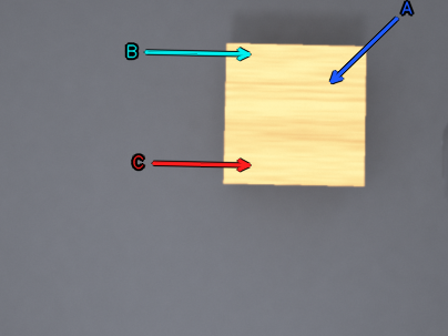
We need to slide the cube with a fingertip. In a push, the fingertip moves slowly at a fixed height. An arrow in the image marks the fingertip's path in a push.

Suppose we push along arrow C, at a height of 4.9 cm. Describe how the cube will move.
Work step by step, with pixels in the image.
The push goes from (153, 163) to (248, 165).
In the image, it goes mostly right.
The center of mass is at (291, 117).
The push's line passes below the center of mass.
Pushing right, below the center of mass, turns it counterclockwise.
Answer: It slides, and turns counterclockwise by about 20° (seen from above).
